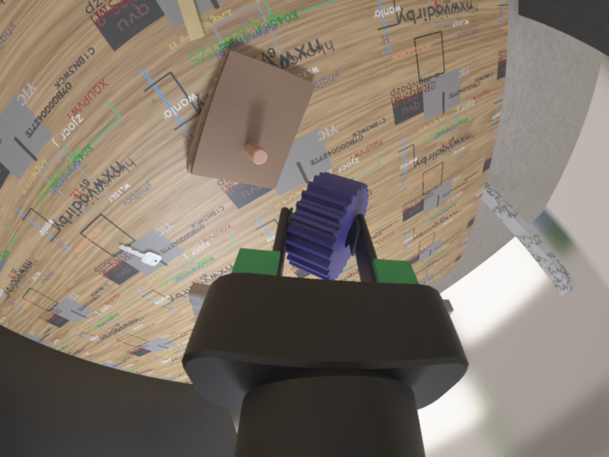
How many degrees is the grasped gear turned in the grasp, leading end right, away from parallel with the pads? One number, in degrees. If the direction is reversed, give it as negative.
-62
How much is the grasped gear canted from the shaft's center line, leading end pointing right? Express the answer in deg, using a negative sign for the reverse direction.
-34
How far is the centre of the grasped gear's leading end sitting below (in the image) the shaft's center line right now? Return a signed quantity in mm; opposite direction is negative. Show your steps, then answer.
Leading end at [312, 220], shaft at [260, 156]
Gap along the axis ≈ 86.3 mm
Pushed straight on, it lands at [258, 164]
Its miss has a component of 7.2 px down in the image
Scale that way ≈ 1.22 px/mm
Offset = 7.2 / 1.22 = 5.9 mm
Final answer: 5.9
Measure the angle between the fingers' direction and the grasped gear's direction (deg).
62
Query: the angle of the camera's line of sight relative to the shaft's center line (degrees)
26
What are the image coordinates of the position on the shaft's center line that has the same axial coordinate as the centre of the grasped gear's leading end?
[316, 208]
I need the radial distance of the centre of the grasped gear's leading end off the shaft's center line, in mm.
6.4
